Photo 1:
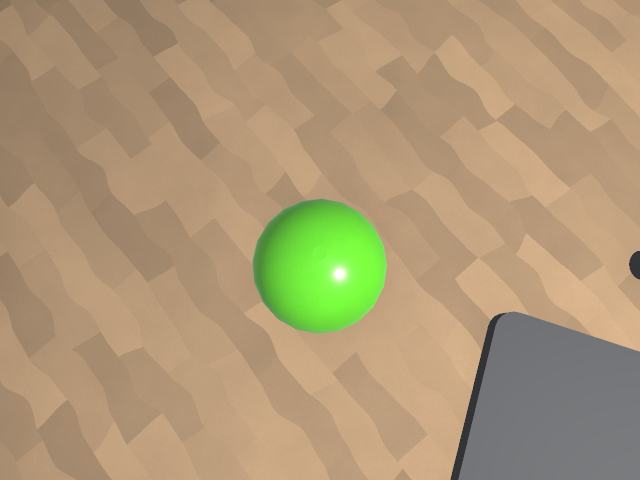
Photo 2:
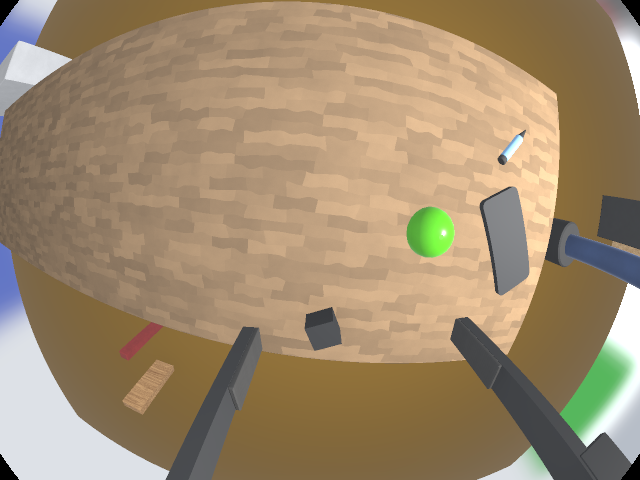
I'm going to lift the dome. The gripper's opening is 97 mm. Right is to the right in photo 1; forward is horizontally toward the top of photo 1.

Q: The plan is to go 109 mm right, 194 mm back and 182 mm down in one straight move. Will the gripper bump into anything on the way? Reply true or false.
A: false
